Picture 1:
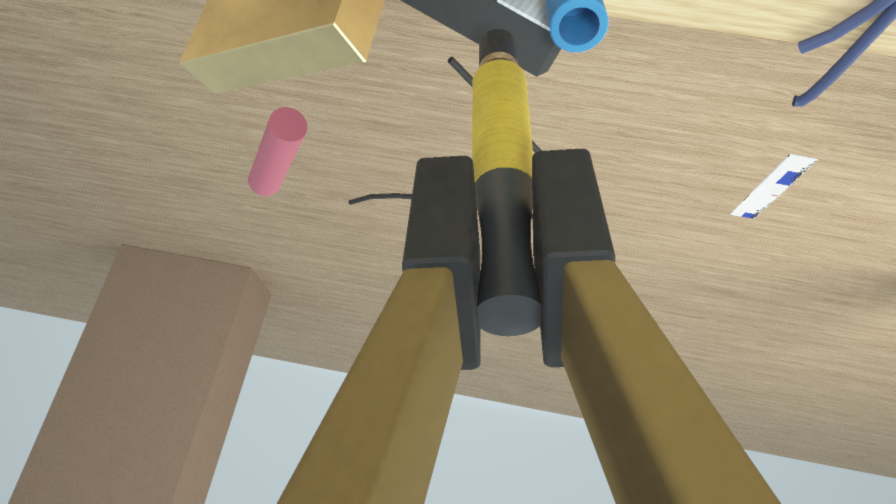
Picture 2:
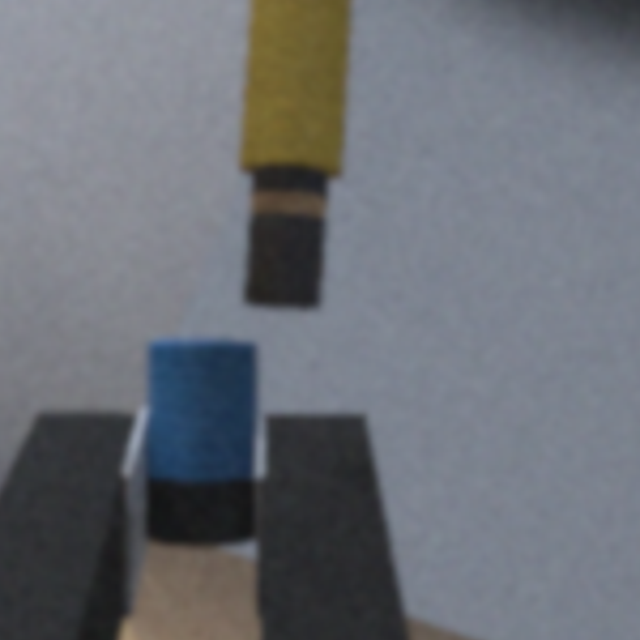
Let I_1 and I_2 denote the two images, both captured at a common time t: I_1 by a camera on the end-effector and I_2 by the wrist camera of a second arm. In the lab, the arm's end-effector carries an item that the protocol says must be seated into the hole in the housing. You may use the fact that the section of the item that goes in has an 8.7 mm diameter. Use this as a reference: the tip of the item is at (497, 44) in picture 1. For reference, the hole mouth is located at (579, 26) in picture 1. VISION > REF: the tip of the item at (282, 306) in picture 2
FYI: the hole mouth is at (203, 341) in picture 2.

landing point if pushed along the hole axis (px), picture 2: (281, 337)
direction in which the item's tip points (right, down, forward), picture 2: [-0.07, 0.98, -0.17]
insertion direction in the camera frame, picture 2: [-0.01, 0.99, -0.15]
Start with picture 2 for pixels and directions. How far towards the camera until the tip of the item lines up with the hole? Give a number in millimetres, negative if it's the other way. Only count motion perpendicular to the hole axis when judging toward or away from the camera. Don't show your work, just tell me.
-17.0
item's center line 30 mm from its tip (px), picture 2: (298, 46)
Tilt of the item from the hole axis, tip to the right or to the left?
left
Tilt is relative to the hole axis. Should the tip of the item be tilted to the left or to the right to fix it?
The tip should be tilted to the right.
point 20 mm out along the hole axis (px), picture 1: (589, 71)
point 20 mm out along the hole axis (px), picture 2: (205, 182)
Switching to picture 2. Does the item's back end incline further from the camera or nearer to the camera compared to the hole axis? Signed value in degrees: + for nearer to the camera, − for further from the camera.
-1.5
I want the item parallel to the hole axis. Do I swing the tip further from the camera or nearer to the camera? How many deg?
further, 1.5°
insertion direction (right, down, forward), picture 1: [0.03, -0.72, 0.69]
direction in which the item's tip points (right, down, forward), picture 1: [0.03, -0.76, 0.65]
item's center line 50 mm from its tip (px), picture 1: (504, 194)
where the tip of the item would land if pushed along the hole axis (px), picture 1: (497, 37)
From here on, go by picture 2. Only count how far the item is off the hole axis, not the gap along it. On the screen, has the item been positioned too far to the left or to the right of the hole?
It has been positioned too far to the right.
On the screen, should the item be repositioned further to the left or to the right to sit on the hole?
It should be repositioned further to the left.
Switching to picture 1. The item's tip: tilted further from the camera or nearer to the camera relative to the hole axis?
nearer
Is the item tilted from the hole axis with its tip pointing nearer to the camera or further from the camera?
nearer
